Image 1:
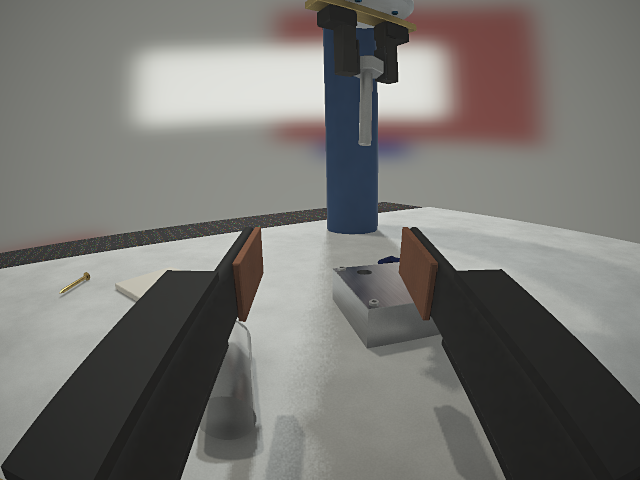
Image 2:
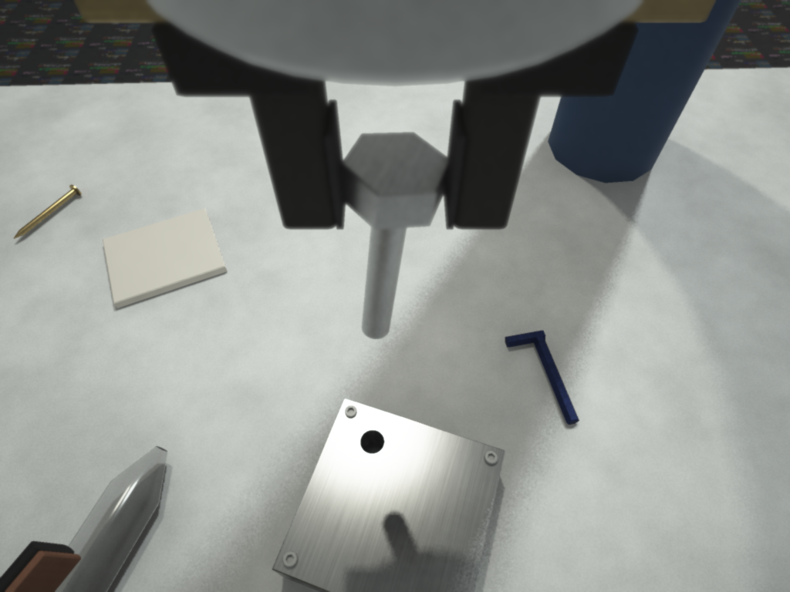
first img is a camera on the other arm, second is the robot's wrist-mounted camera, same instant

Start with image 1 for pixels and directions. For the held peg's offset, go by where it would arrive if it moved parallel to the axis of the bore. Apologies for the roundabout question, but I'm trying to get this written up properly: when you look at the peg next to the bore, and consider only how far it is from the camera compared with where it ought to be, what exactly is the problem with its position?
It's too far from the camera
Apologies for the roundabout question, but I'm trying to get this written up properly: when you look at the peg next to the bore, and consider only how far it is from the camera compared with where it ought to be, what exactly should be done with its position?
Move it closer to the camera
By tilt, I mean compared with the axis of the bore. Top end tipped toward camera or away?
away
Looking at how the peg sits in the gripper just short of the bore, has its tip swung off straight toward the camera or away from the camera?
Its tip has swung 7° toward the camera.
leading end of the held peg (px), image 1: (364, 145)
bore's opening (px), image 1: (364, 272)
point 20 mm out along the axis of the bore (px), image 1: (364, 244)
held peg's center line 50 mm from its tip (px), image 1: (366, 77)
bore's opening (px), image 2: (372, 441)
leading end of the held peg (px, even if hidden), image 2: (375, 328)
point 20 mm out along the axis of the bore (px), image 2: (370, 425)
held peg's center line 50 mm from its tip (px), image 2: (391, 207)
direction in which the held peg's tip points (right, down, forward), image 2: [-0.10, 0.62, 0.78]
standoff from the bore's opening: 89.0 mm
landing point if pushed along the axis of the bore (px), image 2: (381, 430)
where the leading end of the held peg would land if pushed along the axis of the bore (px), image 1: (364, 269)
